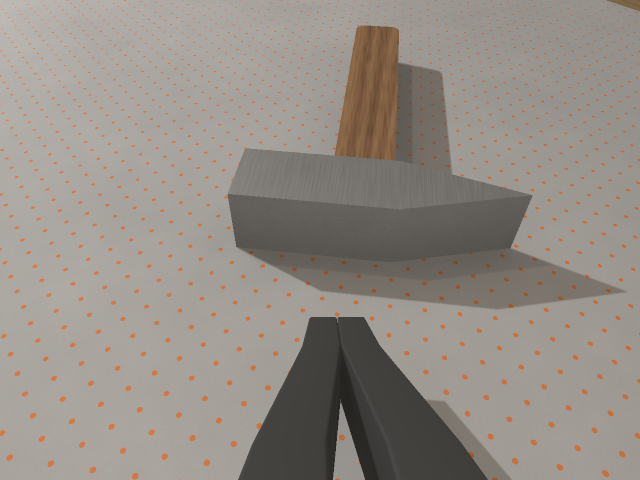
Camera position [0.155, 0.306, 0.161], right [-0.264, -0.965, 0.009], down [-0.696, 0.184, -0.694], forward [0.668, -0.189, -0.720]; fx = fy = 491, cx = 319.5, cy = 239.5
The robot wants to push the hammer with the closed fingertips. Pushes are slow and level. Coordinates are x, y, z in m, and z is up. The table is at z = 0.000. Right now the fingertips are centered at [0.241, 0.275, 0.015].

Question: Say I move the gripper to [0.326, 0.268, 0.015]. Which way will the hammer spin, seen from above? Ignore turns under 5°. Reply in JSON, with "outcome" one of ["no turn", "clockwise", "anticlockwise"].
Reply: {"outcome": "clockwise"}

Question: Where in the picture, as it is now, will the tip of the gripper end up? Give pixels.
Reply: [298, 186]

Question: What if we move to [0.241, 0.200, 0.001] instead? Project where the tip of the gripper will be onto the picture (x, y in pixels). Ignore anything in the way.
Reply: [518, 320]
